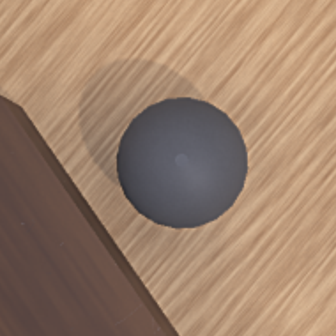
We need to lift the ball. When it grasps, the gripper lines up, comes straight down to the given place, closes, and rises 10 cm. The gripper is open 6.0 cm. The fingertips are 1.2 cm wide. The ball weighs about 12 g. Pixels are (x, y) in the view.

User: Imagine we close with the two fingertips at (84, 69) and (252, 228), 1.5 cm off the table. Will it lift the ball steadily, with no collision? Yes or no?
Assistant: Yes
